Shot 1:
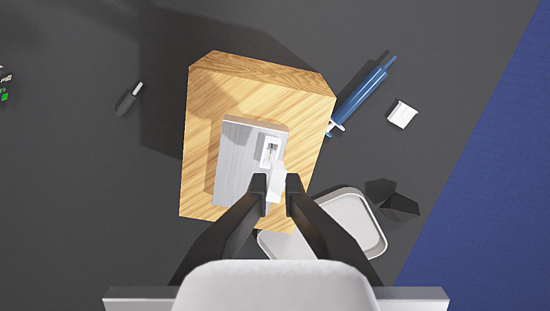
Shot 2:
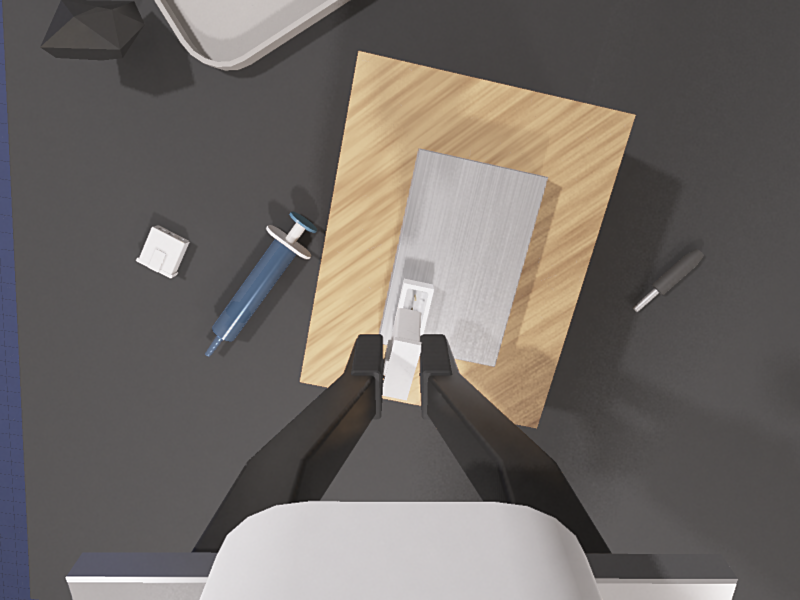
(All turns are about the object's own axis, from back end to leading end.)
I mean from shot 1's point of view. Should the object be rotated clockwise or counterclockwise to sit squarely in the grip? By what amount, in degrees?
counterclockwise, 12°

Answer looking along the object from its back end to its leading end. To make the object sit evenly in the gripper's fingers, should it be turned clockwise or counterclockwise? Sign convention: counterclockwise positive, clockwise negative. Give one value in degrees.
12

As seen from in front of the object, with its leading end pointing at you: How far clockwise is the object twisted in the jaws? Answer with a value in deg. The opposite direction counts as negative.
-12
